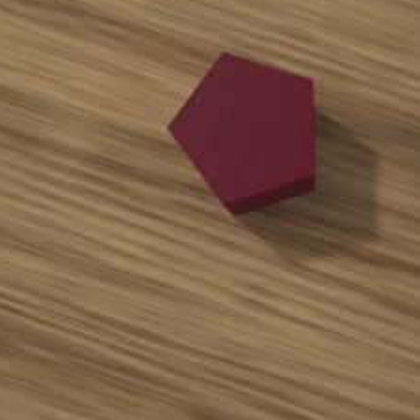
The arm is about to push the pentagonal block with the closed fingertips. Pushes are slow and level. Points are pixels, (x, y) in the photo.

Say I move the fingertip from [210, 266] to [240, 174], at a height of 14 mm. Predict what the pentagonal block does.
It slides along with almost no turn.
